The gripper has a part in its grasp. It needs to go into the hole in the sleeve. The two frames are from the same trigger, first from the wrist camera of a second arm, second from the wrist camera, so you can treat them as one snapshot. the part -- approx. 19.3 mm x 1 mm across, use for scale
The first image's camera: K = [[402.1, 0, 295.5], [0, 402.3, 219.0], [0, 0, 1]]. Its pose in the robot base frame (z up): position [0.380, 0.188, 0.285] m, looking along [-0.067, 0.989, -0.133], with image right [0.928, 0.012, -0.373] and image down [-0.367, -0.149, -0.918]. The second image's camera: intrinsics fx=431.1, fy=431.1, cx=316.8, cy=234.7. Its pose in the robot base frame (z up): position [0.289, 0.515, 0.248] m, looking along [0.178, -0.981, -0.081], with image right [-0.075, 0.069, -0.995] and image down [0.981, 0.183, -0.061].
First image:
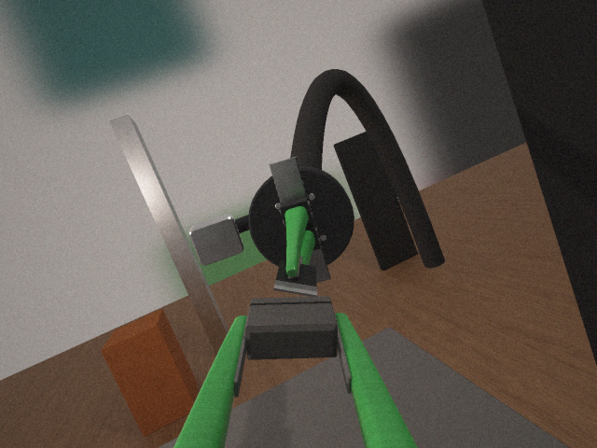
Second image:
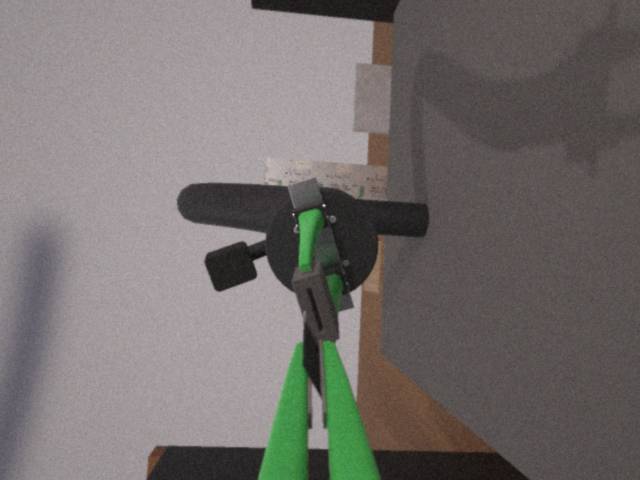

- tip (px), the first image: (295, 292)
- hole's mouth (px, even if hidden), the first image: (291, 311)
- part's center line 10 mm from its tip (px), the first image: (296, 284)
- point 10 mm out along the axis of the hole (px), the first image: (290, 300)
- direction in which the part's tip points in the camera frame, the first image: [-0.04, 0.21, -0.98]
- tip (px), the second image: (315, 331)
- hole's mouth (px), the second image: (315, 310)
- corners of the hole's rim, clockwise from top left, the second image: (306, 289), (311, 287), (325, 331), (320, 332)
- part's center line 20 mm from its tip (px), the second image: (316, 357)
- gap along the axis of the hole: 18 mm
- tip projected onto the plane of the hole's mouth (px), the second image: (317, 314)
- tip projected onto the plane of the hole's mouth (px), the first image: (296, 311)
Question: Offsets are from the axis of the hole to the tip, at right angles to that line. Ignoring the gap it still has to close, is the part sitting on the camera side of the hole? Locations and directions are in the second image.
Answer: No
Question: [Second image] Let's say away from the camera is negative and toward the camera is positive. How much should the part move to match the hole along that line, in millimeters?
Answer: +2 mm
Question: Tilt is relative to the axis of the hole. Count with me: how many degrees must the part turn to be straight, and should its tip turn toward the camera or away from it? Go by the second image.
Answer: 3 degrees, away from the camera.
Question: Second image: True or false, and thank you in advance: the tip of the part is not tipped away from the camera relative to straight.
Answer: True
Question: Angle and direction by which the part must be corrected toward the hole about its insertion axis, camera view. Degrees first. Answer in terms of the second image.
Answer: 10° clockwise
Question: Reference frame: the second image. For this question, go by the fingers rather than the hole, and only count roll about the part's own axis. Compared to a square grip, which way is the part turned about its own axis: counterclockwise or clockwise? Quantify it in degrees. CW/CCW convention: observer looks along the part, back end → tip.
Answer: 26 degrees counterclockwise
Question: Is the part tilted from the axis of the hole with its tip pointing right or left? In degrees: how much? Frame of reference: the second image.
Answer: 3 degrees left
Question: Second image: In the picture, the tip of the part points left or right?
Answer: left
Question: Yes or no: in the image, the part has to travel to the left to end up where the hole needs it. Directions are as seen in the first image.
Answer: Yes
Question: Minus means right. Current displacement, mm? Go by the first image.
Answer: -2 mm
